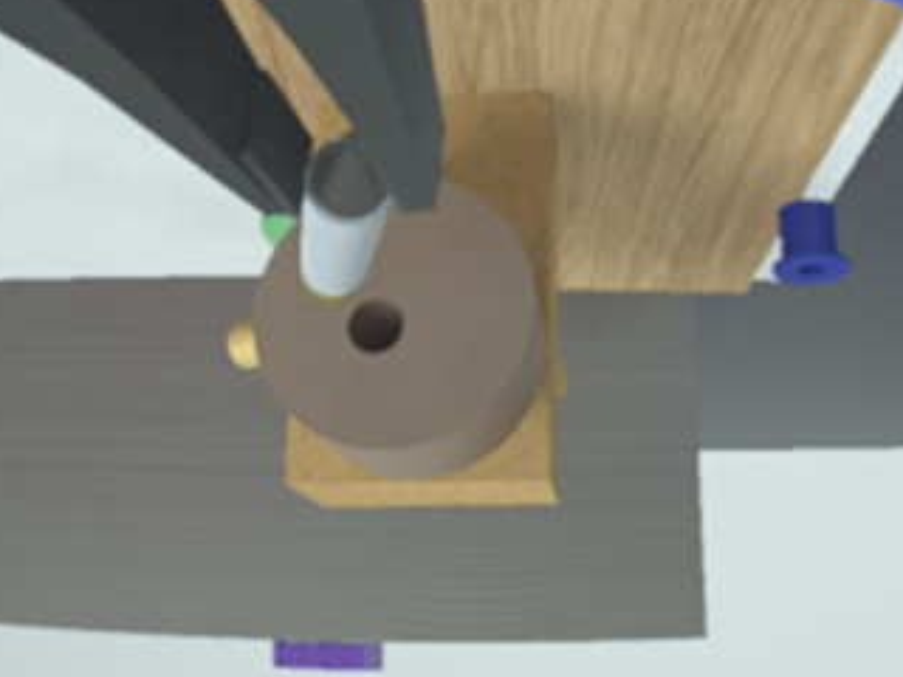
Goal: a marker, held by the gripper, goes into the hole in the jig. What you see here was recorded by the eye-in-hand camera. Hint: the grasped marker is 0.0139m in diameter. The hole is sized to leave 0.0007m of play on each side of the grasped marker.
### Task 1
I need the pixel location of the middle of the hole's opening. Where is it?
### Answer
[375, 325]
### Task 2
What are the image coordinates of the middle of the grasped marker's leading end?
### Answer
[333, 272]
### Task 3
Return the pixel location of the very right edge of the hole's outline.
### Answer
[404, 326]
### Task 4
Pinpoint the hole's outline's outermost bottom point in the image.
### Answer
[372, 354]
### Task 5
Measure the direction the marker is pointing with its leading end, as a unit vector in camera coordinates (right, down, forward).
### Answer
[-0.37, 0.08, 0.92]
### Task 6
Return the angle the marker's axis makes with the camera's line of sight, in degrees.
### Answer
10
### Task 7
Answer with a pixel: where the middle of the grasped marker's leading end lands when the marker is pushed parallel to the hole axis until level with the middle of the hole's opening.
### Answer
[378, 337]
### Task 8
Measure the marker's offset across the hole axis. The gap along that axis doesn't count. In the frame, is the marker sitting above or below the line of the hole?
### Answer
Below
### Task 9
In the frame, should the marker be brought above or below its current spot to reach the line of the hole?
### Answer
Above
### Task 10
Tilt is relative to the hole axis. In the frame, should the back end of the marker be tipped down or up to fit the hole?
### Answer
up
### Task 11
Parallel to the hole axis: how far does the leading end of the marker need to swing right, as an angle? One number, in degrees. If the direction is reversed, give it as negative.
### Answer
18
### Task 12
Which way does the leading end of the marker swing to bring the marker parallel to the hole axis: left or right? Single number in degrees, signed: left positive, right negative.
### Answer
-18
